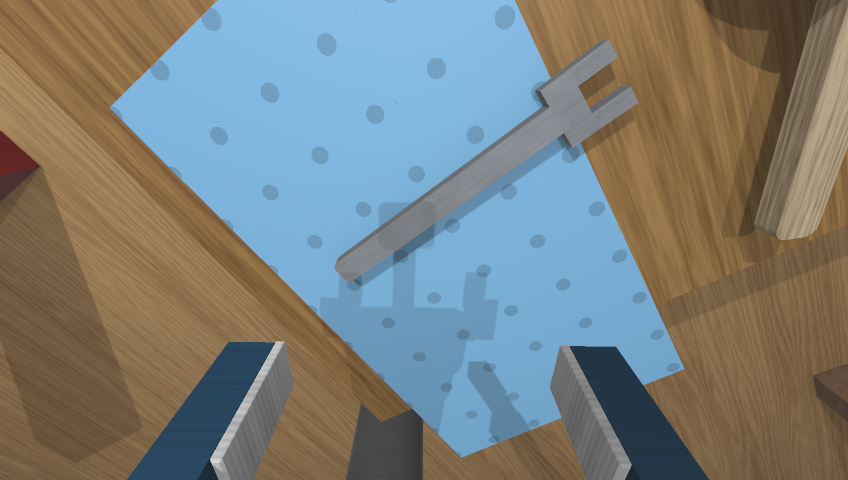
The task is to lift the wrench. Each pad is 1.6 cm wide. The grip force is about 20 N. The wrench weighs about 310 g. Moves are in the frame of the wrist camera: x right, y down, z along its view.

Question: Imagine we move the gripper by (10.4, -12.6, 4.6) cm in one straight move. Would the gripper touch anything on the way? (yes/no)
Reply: no

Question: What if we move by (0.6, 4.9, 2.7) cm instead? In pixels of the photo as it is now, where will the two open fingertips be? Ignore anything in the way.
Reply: (339, 477) and (542, 479)

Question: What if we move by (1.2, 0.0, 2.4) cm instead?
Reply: (352, 337) and (561, 339)

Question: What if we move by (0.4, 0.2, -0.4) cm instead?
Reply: (301, 376) and (577, 380)

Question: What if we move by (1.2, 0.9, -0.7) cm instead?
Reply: (327, 407) and (613, 411)

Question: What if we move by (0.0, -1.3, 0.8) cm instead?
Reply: (300, 306) and (543, 309)

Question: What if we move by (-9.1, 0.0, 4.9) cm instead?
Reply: (116, 319) and (286, 321)

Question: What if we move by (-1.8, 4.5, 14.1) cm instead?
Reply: (345, 353) and (448, 354)

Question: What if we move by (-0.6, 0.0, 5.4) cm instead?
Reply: (325, 316) and (490, 318)
